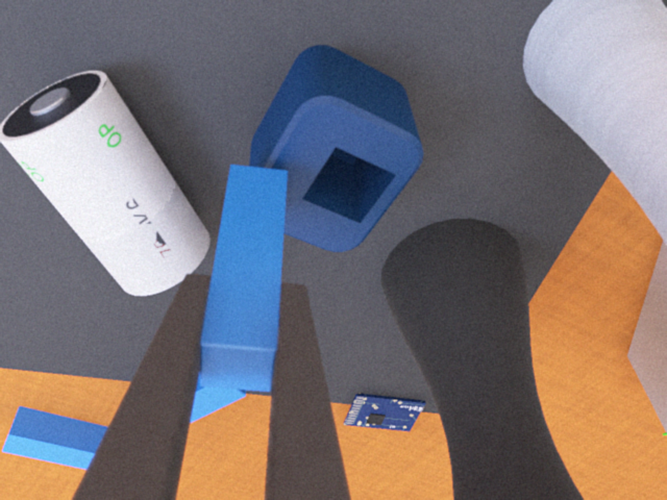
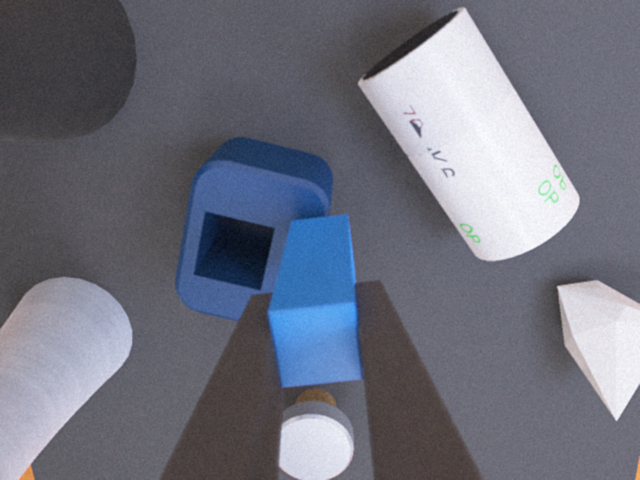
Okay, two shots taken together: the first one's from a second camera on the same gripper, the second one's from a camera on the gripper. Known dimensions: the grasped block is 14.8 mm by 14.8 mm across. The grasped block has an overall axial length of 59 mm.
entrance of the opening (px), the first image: (348, 187)
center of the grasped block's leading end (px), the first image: (257, 188)
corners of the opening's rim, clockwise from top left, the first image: (335, 146), (396, 174), (360, 223), (301, 199)
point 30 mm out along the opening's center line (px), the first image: (357, 259)
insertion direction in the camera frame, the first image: [-0.05, -0.66, 0.75]
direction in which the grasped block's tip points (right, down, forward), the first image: [-0.02, -0.69, 0.72]
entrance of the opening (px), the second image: (233, 251)
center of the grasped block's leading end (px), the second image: (323, 243)
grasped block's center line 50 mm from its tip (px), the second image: (318, 325)
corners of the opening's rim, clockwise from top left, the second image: (204, 211), (275, 228), (260, 290), (193, 274)
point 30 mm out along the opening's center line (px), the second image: (210, 301)
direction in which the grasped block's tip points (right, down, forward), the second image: [0.02, -0.30, 0.95]
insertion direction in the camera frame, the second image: [0.04, -0.35, 0.93]
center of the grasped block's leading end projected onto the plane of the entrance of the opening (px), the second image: (323, 239)
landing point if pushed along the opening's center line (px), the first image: (257, 181)
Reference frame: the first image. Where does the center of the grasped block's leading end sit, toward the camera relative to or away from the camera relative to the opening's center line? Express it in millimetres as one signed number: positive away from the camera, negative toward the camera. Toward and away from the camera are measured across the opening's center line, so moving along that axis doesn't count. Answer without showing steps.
-2.6
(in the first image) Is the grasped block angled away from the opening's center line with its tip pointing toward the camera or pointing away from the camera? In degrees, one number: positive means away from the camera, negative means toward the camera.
-3
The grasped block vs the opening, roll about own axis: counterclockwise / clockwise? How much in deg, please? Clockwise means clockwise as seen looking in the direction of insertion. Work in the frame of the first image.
counterclockwise, 21°
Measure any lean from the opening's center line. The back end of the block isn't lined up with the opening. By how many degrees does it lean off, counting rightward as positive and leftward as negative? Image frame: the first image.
-2°
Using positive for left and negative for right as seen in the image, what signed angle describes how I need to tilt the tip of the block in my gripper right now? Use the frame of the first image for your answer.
2°
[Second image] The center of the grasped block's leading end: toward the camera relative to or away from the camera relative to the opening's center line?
toward
